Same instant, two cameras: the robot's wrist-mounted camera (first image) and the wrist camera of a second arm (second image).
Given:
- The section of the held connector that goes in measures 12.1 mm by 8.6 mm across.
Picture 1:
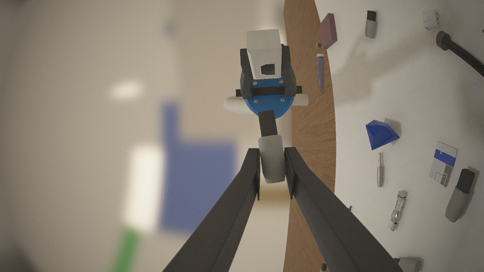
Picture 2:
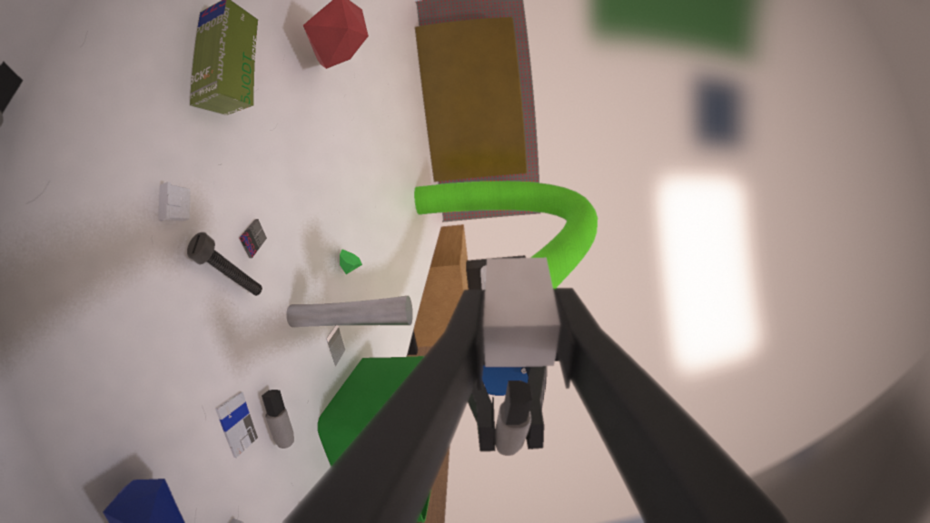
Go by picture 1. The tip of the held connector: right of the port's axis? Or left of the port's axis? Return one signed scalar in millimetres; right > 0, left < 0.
-3.0
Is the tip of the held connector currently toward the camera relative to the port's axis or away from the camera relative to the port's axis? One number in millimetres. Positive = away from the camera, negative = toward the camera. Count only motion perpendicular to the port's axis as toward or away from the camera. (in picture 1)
-0.9
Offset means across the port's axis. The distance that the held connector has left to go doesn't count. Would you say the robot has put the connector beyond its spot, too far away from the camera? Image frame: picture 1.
No
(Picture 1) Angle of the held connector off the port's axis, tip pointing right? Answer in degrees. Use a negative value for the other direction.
-7
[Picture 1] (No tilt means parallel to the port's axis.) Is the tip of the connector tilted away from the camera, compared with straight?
No
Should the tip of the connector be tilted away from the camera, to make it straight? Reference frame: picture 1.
Yes
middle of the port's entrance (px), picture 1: (267, 69)
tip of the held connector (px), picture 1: (265, 113)
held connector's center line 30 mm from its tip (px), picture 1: (273, 166)
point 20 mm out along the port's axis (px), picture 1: (269, 97)
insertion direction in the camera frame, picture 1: [0.00, -0.97, 0.23]
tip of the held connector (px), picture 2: (520, 391)
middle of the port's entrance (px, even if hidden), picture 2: (515, 338)
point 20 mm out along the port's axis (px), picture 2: (513, 377)
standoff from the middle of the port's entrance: 30.3 mm
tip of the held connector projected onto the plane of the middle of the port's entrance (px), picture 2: (524, 336)
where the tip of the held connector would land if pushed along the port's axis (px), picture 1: (263, 69)
